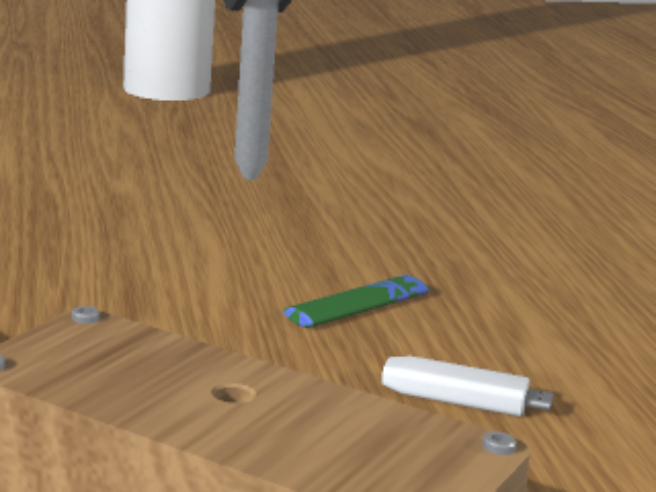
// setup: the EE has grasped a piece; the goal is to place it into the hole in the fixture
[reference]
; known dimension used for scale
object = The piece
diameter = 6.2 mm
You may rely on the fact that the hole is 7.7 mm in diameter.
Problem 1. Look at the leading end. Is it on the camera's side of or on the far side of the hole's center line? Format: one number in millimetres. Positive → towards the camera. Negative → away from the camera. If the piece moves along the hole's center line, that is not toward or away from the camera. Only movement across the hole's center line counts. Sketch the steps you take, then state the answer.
Leading end at (249, 178), hole at (233, 393)
Gap along the axis ≈ 43.7 mm
Pushed straight in, it lands at (236, 392)
Its miss has a component of 0.9 px away from the camera
Scale that way ≈ 2.22 px/mm
Offset = 0.9 / 2.22 = 0.4 mm
So: -0.4
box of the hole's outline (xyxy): [214, 384, 253, 401]
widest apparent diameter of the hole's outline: 40 px
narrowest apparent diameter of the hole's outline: 17 px
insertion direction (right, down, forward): [-0.04, 0.96, 0.26]
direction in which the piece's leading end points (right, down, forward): [-0.04, 0.96, 0.26]
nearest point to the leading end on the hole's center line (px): (247, 178)
